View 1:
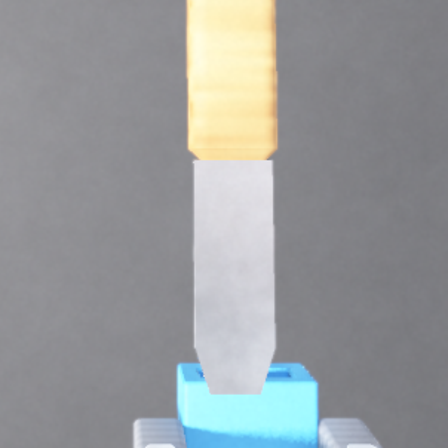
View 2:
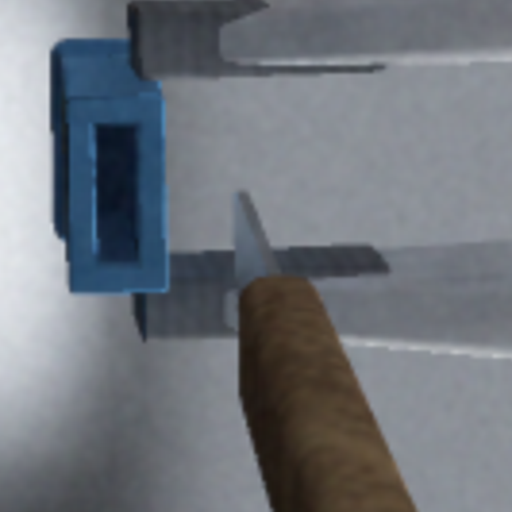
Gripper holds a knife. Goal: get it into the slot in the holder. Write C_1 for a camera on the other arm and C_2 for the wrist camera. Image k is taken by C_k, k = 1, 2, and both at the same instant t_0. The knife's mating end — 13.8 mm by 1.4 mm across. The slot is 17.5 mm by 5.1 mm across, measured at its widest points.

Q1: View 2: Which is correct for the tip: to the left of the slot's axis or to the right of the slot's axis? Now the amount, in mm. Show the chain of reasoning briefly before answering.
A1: Tip at [236, 228], slot at [116, 195]
Gap along the axis ≈ 0.7 mm
Pushed straight in, it lands at [235, 226]
Its miss has a component of 106.4 px to the right
Scale that way ≈ 7.97 px/mm
Offset = 106.4 / 7.97 = 13.4 mm
So: Right, 13.4 mm

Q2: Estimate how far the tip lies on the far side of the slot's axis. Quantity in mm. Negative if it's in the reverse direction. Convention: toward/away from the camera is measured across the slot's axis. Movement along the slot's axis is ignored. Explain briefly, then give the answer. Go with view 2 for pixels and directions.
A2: View 2: tip at [236, 228], slot at [116, 195]
View 1: tip at [235, 394], slot at [245, 372]
Let g be the gap along the axis, d the offset away from view 2's camera, and s the offset to the right in view 2
s ≈ 13.3 mm
In view 2 it looks 6.4 mm out along the axis: 0.27 g + 0.96 d - 0.09 s = 6.4
In view 1 it looks -3.6 mm out along the axis: 0.96 g - 0.11 d - 0.26 s = -3.6
Solving: g = 0.7 mm, d = 7.7 mm
So: 7.7

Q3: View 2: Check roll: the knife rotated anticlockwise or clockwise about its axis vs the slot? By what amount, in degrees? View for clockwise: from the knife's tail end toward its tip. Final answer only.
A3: 0°
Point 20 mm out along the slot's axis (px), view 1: [243, 267]
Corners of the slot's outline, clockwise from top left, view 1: [198, 368], [287, 368], [293, 376], [201, 376]
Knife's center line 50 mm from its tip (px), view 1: [231, 106]
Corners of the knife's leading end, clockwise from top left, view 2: [232, 193], [238, 193], [239, 263], [234, 263]
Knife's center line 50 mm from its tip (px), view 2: [289, 376]
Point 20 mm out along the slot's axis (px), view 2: [125, 244]
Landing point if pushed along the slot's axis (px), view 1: [235, 398]

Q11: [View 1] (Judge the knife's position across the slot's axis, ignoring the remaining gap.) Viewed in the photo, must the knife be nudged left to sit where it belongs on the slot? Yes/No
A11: No

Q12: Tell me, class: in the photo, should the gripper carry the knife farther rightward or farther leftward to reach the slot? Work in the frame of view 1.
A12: It should carry it farther rightward.
